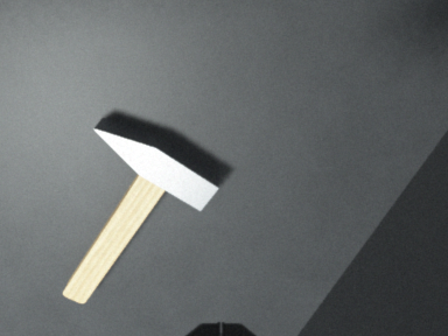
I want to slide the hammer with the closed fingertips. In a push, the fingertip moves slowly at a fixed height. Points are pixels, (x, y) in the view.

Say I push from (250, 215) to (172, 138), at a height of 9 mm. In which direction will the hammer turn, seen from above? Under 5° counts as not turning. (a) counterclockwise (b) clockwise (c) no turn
a
